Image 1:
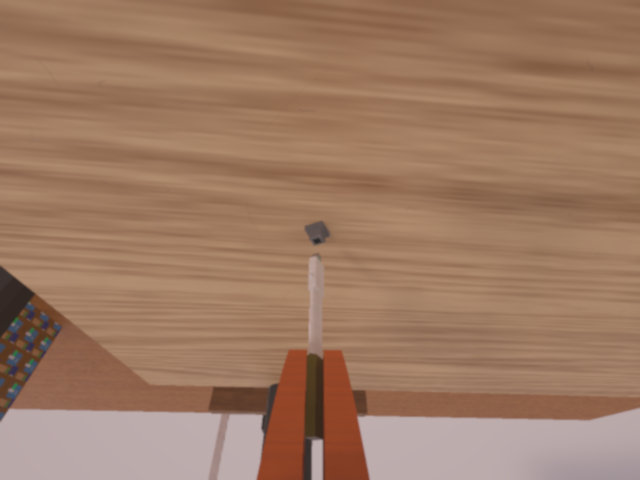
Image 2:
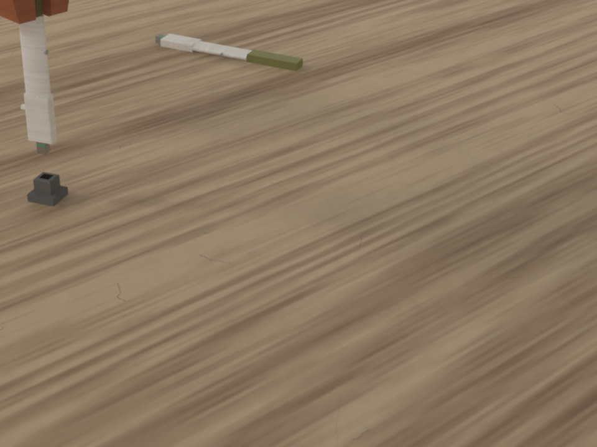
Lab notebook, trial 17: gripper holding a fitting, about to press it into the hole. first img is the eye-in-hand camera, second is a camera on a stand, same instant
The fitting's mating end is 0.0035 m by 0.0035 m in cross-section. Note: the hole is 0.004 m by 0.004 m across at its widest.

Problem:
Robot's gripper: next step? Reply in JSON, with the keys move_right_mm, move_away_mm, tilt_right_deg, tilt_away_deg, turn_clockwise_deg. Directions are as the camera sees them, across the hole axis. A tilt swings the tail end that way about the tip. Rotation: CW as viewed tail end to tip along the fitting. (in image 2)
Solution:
{"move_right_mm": 0.1, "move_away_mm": 0.1, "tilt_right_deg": 0, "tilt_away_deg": 0, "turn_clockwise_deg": 0}
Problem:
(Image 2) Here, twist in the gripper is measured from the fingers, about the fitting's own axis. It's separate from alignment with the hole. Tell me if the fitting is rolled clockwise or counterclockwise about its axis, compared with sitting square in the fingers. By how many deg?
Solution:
Can't tell exactly from this view: somewhere between 9 degrees clockwise and 38 degrees counterclockwise. A closer look or another angle would help.
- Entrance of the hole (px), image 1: [317, 241]
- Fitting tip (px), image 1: [316, 255]
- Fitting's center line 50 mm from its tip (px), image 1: [315, 349]
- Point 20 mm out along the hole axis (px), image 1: [316, 270]
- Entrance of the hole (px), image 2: [46, 176]
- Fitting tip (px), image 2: [43, 152]
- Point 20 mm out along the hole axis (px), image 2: [41, 128]
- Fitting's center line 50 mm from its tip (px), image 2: [31, 23]
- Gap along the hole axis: 10.2 mm
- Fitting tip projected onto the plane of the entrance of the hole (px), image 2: [46, 176]
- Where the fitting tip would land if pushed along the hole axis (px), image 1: [317, 241]
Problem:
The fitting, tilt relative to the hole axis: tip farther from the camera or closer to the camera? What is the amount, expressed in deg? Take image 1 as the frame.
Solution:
0 degrees
